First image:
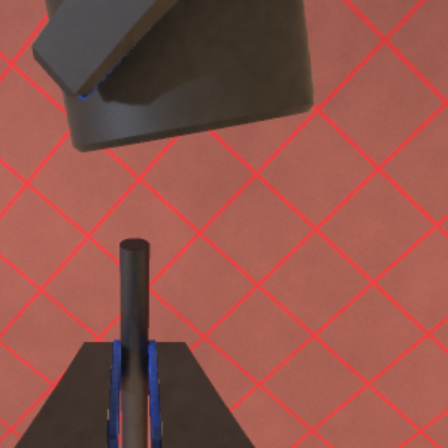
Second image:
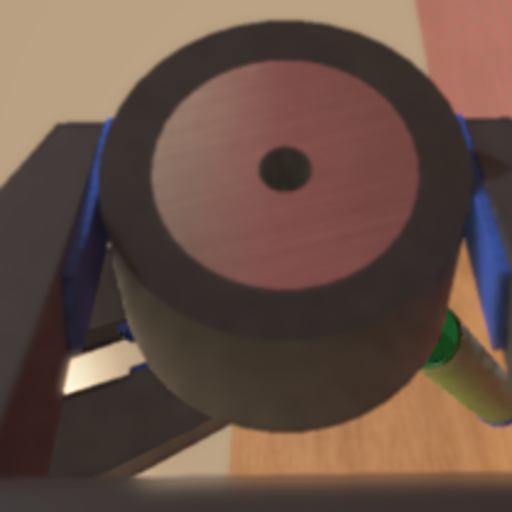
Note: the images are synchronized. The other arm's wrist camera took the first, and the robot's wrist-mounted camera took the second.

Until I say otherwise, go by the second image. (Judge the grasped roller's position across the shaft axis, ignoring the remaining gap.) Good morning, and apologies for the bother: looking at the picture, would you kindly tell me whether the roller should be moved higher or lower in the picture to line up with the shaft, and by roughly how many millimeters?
Higher, by 7.1 mm
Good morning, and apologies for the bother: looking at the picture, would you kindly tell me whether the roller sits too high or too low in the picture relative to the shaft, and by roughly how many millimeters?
Too low, by 7.1 mm
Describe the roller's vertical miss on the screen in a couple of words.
Too far down
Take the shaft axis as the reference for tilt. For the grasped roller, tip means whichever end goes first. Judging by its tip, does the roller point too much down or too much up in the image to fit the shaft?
down
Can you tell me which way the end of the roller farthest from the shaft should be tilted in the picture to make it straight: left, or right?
Left
